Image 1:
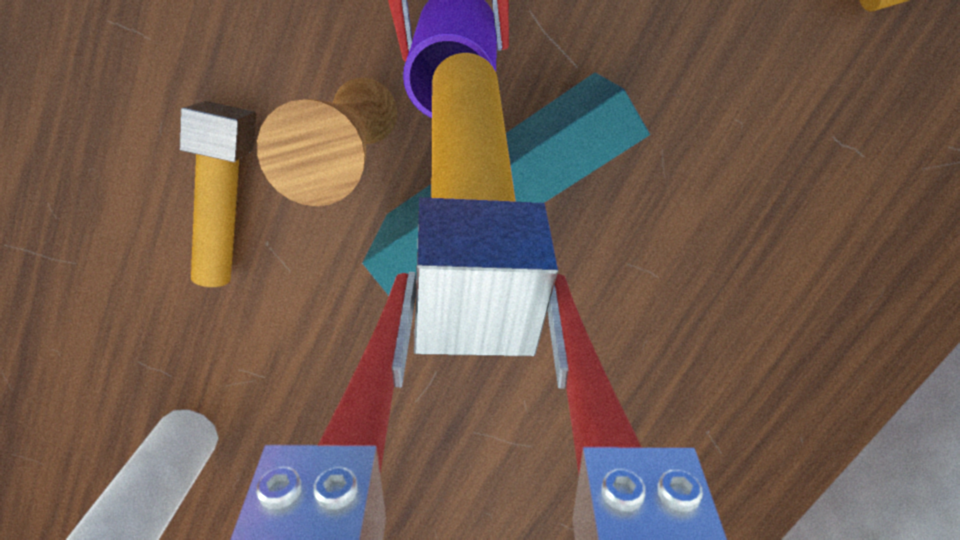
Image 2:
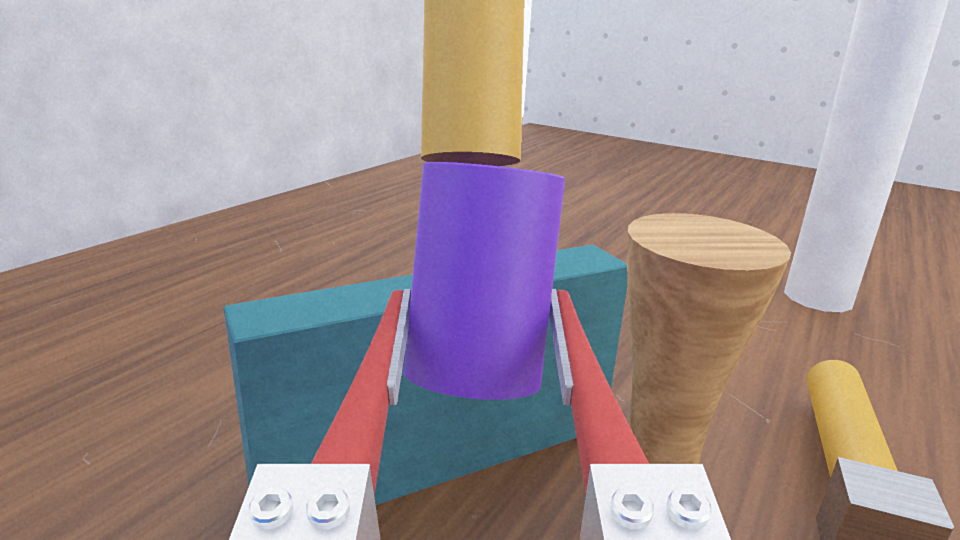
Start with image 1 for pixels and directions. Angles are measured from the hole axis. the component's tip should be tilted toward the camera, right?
no
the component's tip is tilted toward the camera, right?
yes
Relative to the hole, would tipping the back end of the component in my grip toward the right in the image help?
No
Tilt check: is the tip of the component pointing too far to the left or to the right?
left
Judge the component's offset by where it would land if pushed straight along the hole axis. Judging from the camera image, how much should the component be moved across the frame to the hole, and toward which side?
6 mm toward the left
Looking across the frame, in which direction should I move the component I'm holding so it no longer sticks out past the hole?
To the left.
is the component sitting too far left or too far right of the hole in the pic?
too far right
